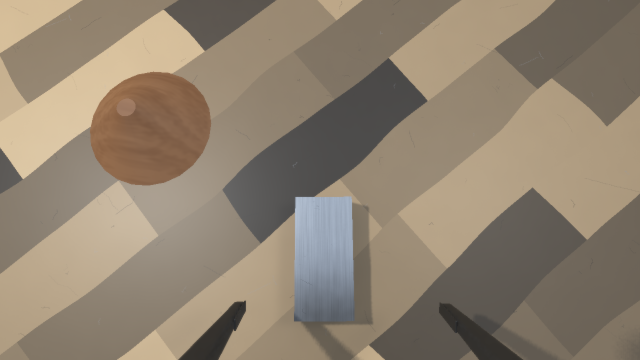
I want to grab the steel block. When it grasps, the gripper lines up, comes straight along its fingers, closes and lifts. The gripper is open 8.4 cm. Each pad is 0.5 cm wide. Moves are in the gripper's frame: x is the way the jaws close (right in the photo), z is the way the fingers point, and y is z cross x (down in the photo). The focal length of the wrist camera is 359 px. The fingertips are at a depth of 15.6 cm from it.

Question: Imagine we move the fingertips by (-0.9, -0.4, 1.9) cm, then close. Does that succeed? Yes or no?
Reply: No
